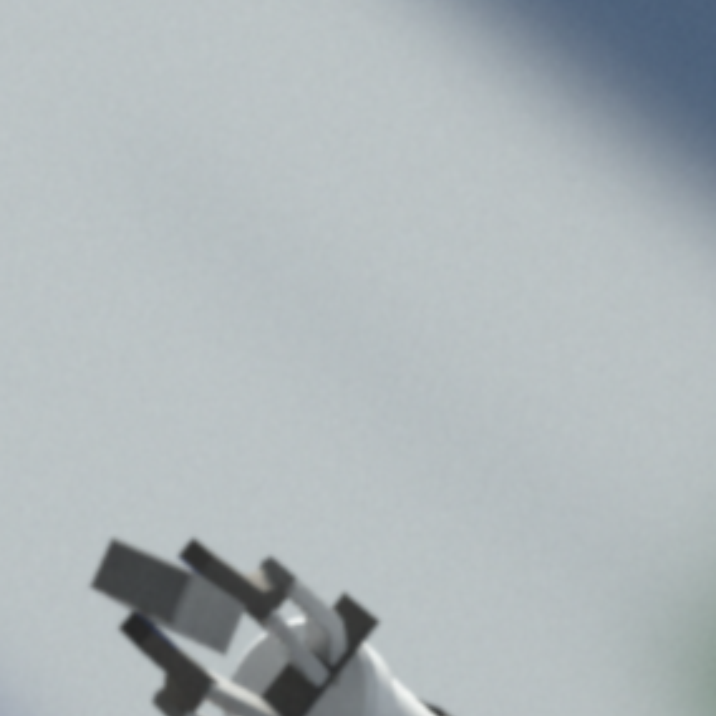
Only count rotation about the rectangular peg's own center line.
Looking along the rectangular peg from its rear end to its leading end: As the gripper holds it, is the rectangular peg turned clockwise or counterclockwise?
Clockwise
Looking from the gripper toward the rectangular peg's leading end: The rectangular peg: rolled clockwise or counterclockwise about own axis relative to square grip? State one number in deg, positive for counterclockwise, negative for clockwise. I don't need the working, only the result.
-17
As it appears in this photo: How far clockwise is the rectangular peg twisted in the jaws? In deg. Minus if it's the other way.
-17
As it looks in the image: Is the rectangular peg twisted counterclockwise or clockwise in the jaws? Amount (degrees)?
Counterclockwise, 17 degrees
